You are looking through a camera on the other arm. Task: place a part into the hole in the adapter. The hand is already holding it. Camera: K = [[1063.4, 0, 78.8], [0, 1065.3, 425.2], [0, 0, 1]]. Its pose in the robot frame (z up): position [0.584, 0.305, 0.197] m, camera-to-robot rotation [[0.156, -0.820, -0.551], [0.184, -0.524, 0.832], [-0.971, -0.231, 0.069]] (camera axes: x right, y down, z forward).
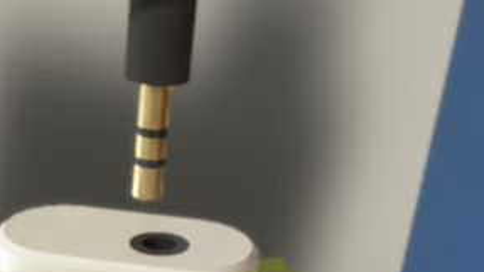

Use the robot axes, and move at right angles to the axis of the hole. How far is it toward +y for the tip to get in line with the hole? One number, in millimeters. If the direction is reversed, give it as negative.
-12.9
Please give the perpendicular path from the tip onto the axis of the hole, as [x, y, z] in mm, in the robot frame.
[0.4, -12.9, -3.0]
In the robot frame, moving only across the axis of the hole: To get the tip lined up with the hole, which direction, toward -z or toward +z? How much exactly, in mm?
3.0 mm -z
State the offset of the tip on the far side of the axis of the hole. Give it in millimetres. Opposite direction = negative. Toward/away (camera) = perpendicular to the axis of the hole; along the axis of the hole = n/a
13.2
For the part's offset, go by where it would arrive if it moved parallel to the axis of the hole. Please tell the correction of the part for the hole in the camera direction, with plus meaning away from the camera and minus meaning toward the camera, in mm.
-13.2 mm
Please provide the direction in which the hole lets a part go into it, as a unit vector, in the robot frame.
[-0.99, 0.00, -0.14]
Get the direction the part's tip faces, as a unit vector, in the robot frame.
[-0.99, -0.02, -0.12]
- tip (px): (146, 198)
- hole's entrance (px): (159, 243)
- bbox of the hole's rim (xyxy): [141, 237, 176, 250]
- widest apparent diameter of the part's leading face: 21 px
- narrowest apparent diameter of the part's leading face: 7 px
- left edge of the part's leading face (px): (136, 197)
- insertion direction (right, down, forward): [-0.01, 0.84, 0.54]
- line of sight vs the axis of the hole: 67°
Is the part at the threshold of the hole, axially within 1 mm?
yes
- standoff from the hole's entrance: 0.2 mm
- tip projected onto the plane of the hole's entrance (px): (146, 200)
